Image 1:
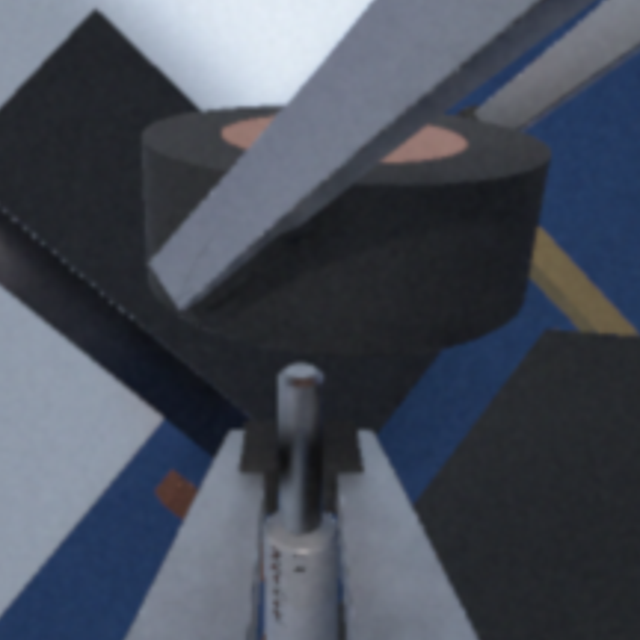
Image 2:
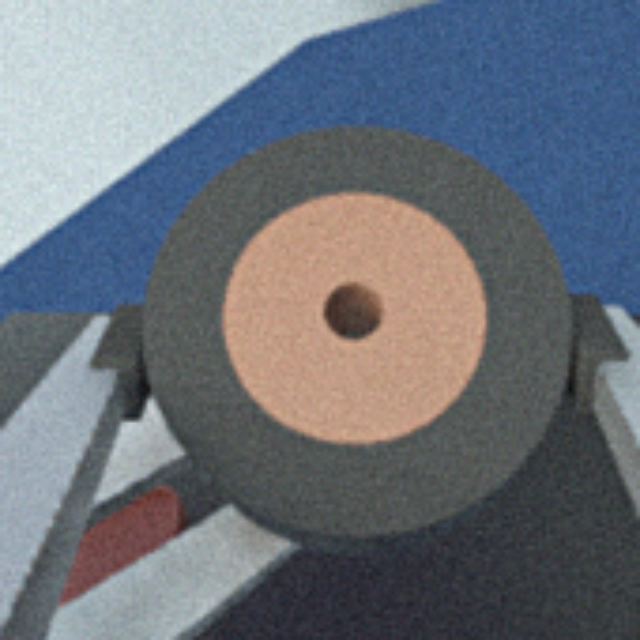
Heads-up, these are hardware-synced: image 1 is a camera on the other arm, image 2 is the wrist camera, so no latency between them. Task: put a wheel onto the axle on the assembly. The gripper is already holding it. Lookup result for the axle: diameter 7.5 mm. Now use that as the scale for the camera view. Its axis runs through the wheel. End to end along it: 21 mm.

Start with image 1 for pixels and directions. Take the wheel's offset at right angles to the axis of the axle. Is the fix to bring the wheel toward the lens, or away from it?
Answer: Away from the lens, 3 mm.

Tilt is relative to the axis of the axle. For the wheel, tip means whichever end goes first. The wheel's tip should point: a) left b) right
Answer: b

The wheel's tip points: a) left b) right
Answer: a

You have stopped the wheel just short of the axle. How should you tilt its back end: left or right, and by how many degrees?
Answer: Left, 2.7°

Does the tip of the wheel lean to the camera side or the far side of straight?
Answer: It leans to the far side, by 2.3°.

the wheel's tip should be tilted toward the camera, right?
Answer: yes

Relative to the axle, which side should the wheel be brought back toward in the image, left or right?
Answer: Left

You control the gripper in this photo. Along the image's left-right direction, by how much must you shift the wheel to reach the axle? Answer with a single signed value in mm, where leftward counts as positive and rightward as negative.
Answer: +5 mm
